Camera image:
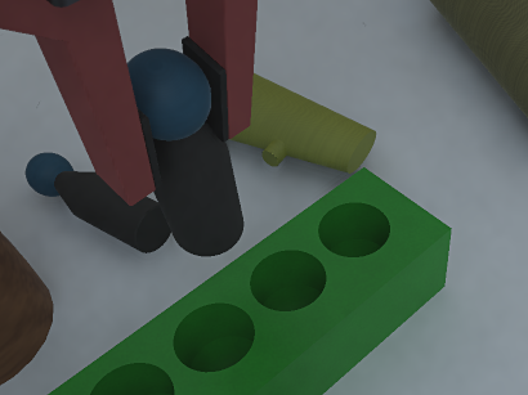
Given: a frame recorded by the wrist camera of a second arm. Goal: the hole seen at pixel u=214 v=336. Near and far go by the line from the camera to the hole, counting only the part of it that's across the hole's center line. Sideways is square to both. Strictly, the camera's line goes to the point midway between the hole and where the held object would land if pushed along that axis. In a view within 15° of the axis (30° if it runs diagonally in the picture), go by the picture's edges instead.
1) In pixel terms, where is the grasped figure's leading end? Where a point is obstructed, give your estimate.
(208, 225)

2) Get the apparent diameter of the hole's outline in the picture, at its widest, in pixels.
83

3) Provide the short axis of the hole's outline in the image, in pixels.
66

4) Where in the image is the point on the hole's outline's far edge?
(203, 306)

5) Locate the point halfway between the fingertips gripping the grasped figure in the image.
(176, 147)

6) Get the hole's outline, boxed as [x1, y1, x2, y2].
[173, 303, 254, 371]

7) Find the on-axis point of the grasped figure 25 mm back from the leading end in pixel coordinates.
(190, 171)

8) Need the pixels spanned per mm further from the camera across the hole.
3.1

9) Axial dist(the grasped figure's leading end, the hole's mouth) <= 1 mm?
no

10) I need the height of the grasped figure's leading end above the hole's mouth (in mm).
23

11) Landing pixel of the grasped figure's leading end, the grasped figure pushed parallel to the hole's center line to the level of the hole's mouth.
(227, 280)

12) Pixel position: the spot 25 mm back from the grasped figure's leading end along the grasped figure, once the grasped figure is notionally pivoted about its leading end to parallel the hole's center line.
(181, 149)

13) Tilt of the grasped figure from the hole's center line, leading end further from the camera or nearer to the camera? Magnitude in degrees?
15° further

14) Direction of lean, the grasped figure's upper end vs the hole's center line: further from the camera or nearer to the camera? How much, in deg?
15° nearer

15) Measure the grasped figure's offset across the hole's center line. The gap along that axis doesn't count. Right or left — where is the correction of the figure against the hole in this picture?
Left

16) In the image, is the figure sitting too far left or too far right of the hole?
Right

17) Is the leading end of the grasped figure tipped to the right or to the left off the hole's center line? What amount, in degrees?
0°

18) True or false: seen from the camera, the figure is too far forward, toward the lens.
False
